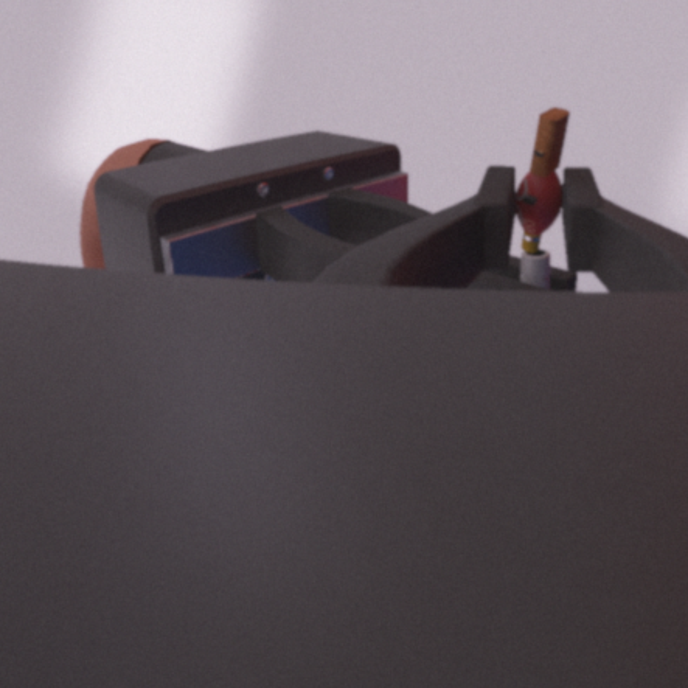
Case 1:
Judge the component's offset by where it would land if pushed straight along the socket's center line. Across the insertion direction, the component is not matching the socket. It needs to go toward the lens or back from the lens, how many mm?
Back from the lens, 10.4 mm.
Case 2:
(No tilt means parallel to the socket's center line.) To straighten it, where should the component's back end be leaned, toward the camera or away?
It should be leaned away from the camera.
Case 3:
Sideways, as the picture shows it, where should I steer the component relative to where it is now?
Further right
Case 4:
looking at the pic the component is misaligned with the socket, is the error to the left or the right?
to the left
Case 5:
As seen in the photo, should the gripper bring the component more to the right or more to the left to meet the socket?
It should bring it more to the right.
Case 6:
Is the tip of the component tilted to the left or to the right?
The tip is tilted to the left.
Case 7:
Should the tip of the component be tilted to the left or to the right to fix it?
The tip should be tilted to the right.
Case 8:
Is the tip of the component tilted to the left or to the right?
The tip is tilted to the left.
